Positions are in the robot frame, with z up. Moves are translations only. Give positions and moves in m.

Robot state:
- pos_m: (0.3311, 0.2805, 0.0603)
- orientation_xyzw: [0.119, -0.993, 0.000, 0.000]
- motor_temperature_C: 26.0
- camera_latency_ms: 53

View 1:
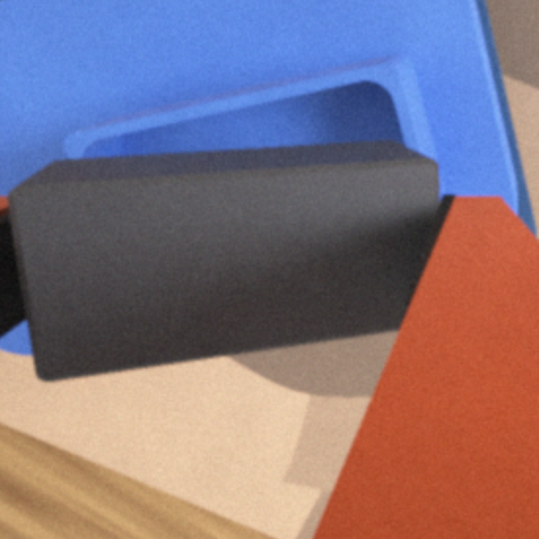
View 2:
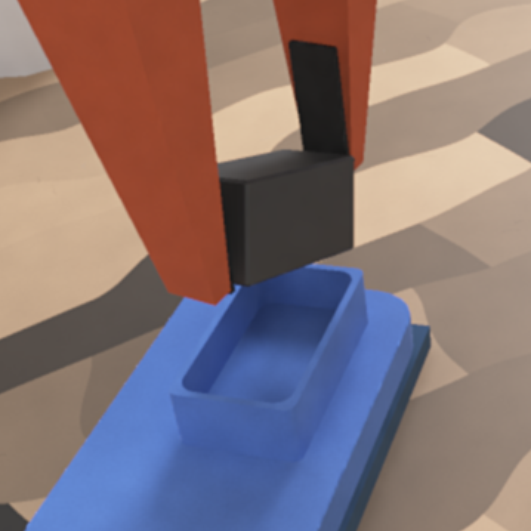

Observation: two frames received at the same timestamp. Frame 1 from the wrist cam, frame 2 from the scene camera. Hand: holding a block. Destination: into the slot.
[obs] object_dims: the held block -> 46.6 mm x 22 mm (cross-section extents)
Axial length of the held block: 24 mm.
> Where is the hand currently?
(0.3311, 0.2805, 0.0603)
